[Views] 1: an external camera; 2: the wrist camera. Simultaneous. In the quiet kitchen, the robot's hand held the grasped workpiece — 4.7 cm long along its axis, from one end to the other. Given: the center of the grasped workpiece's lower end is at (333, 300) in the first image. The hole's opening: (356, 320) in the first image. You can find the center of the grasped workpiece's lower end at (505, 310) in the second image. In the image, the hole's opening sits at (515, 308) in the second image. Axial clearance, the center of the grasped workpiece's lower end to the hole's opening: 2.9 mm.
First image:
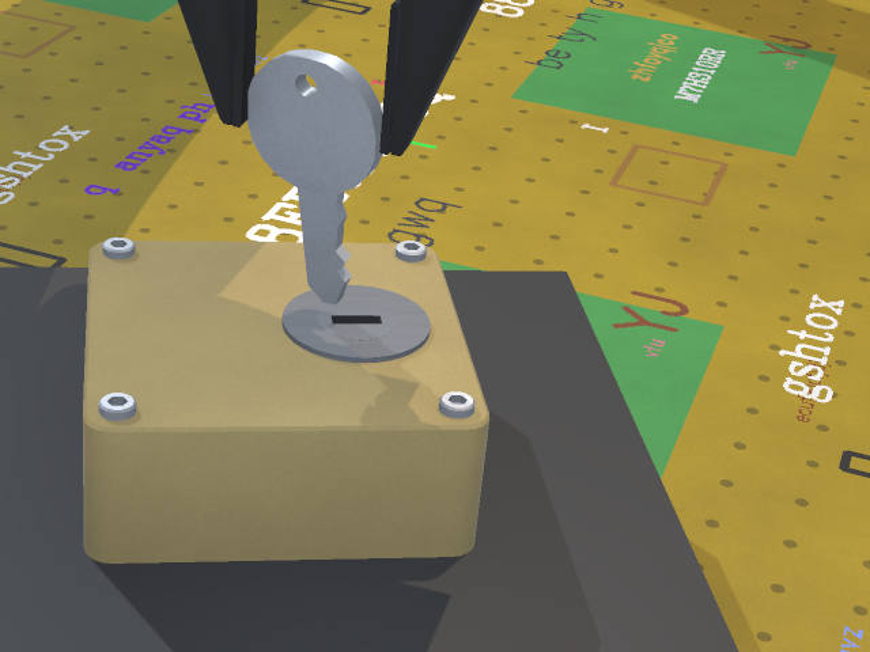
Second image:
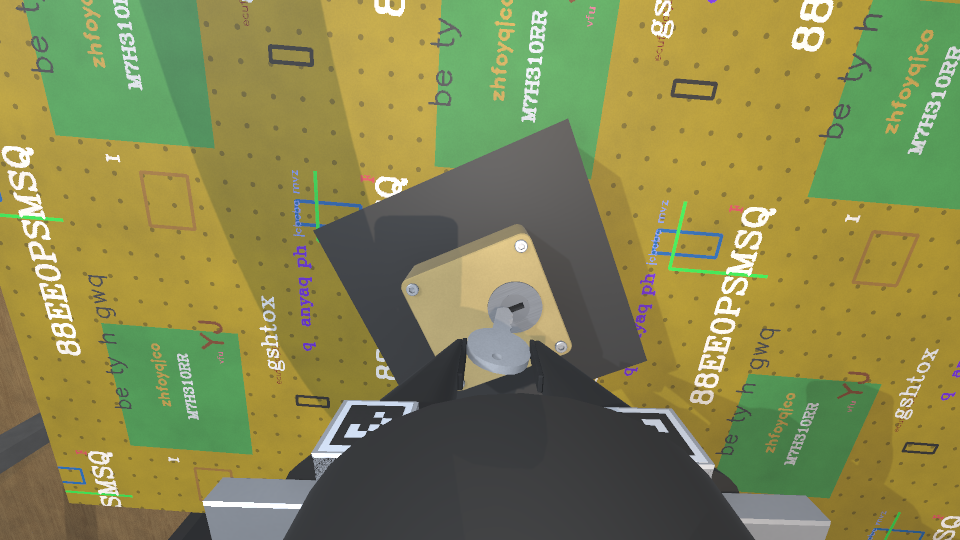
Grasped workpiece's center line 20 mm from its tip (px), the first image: (322, 199)
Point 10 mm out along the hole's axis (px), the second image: (516, 316)
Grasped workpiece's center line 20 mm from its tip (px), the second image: (501, 330)
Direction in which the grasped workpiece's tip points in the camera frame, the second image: [0.15, -0.34, 0.93]
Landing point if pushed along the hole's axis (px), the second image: (505, 307)
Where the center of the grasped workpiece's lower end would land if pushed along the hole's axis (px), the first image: (332, 314)
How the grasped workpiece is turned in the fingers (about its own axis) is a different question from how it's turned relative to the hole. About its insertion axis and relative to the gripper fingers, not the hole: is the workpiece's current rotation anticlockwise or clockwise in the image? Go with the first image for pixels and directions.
clockwise
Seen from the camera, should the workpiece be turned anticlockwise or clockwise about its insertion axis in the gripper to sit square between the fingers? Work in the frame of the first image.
Anticlockwise
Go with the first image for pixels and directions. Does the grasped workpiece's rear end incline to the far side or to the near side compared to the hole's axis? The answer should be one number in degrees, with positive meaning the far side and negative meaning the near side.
-1
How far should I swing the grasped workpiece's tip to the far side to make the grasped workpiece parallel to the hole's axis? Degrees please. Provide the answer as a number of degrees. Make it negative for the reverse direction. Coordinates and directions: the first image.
-1
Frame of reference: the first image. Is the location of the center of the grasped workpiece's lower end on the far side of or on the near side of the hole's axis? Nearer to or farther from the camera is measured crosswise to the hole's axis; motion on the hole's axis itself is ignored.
Far side
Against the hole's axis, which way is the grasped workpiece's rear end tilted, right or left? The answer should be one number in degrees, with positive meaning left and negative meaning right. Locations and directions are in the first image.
8
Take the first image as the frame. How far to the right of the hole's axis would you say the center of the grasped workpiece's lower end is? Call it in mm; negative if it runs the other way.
-4
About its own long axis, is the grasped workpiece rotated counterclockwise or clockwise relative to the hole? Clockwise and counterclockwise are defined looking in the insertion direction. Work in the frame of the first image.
Clockwise
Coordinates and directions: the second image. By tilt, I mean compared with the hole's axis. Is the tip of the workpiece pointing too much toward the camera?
Yes
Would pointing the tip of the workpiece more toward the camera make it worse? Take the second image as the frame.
Yes
